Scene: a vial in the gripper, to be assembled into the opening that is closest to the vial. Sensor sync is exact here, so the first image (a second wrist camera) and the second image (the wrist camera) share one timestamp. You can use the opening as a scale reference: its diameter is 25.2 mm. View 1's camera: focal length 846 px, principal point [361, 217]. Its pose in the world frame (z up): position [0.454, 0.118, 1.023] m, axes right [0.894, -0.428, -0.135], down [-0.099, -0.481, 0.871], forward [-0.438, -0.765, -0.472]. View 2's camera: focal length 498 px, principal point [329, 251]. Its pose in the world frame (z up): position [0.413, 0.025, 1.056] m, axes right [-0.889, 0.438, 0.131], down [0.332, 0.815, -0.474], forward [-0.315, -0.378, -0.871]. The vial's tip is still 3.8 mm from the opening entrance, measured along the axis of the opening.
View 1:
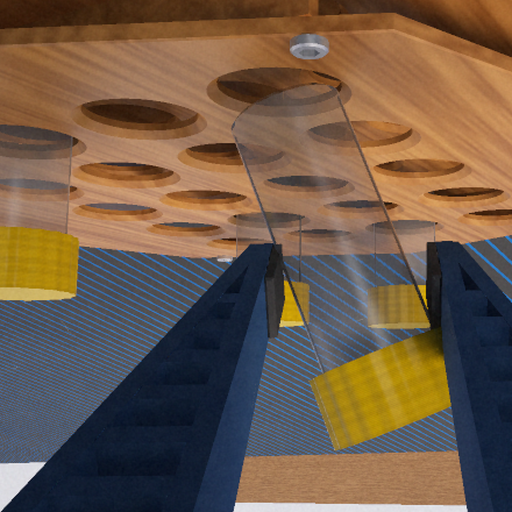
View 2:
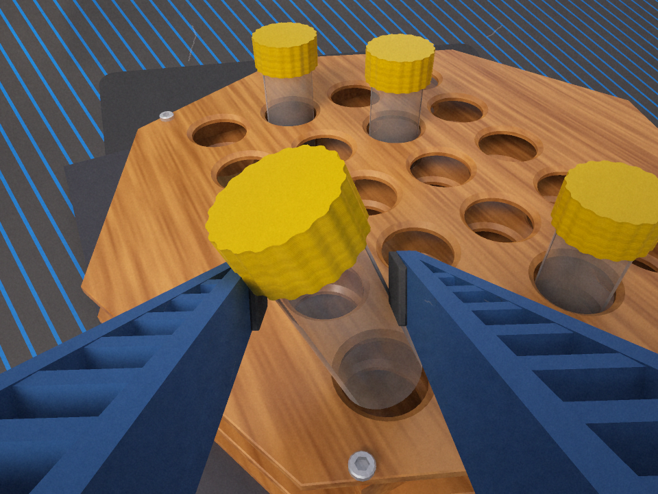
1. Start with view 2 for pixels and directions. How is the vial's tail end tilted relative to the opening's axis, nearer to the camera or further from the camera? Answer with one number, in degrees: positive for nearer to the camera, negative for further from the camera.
4
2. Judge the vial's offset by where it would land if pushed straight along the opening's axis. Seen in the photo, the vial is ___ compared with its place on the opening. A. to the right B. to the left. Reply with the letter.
B
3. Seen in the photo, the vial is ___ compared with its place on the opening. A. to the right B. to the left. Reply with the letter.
B
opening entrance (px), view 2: [383, 371]
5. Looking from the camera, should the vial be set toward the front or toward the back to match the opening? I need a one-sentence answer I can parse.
It should be set toward the back.
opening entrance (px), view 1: [279, 94]
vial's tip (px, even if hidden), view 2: [381, 370]
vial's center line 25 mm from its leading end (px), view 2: [349, 318]
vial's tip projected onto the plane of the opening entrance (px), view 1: [283, 90]
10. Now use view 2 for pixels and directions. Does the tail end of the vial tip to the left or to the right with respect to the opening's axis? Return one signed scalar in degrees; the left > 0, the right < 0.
20
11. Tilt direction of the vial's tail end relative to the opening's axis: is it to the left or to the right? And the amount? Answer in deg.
left, 20 degrees
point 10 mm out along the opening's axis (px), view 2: [386, 350]
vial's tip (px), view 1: [283, 108]
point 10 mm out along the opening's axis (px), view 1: [279, 141]
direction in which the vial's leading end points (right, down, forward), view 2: [0.37, 0.65, 0.66]
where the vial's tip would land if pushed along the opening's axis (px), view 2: [380, 378]
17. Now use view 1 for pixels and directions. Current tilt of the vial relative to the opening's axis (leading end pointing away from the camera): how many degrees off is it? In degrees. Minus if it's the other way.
3
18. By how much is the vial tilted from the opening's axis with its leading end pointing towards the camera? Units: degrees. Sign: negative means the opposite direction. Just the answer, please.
-3
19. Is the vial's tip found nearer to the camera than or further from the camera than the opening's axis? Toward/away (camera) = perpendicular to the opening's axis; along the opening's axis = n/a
nearer
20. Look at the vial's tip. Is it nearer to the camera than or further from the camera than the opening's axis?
nearer
